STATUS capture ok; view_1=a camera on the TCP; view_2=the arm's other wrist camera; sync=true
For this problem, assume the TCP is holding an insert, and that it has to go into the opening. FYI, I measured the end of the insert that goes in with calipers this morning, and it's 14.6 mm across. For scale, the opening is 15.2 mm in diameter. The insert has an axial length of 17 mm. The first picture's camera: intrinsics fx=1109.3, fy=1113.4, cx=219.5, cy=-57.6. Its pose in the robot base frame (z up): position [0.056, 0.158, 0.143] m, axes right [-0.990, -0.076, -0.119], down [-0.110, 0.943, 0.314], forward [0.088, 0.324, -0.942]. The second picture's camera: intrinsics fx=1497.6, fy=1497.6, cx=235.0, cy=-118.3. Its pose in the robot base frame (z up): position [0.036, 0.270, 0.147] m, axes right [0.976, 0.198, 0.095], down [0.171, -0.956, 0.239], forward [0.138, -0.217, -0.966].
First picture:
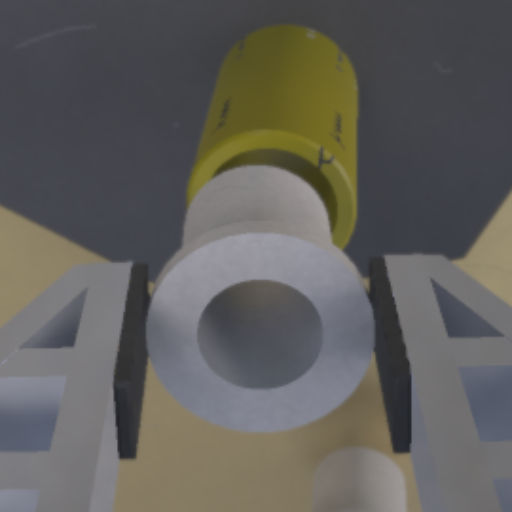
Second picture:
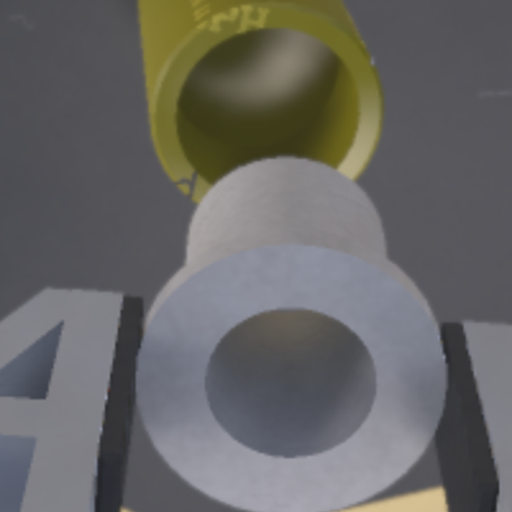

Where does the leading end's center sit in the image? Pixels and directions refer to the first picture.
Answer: (256, 231)
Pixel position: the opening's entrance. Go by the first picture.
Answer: (270, 208)
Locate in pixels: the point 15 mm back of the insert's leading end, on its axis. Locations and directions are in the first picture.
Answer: (259, 321)
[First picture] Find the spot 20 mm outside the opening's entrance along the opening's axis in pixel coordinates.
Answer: (254, 321)
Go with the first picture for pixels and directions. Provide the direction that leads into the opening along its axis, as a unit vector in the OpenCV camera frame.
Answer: [0.12, -0.31, 0.94]
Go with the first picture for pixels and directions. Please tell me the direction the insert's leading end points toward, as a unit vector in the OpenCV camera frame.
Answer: [0.01, -0.27, 0.96]
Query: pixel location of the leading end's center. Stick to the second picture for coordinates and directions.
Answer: (285, 247)
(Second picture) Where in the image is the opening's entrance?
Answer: (268, 115)
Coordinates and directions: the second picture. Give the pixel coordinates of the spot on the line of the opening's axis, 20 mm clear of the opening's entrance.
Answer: (302, 229)
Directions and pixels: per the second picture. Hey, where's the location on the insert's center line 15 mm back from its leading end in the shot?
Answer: (290, 365)
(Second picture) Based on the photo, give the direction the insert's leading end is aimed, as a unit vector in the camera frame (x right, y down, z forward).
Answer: [0.01, -0.27, 0.96]
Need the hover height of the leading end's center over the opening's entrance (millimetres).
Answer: 12.6 mm
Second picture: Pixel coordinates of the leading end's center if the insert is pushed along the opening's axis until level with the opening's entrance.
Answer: (266, 174)
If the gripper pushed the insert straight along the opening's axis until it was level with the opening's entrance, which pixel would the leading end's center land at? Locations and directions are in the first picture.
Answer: (266, 167)
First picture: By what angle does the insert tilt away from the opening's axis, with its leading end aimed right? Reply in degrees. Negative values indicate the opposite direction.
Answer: -6
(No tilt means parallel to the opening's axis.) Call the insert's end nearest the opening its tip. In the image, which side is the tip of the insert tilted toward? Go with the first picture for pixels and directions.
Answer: Left
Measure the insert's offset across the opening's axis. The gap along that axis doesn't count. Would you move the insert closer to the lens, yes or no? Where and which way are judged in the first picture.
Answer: No
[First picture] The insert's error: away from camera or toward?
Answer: Toward the camera.
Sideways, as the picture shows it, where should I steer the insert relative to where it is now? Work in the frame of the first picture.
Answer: Further right
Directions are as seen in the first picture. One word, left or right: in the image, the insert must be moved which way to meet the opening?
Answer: right
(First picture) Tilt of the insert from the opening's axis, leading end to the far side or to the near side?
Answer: Far side
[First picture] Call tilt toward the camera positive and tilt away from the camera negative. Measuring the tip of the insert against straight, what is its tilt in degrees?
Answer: -3°
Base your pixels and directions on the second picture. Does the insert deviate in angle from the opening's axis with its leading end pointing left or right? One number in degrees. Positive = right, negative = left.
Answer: 7
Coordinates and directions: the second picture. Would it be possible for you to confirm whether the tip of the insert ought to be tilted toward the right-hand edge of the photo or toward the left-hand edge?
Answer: It ought to be tilted toward the left-hand edge.
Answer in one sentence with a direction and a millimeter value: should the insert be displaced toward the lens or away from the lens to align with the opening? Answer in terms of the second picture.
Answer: It should be displaced 4.9 mm toward the lens.
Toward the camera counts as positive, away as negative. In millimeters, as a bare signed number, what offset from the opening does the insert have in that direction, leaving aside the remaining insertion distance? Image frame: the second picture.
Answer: -4.9
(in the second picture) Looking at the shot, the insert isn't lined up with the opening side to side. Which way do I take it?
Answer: Right
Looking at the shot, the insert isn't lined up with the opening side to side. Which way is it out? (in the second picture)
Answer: Left
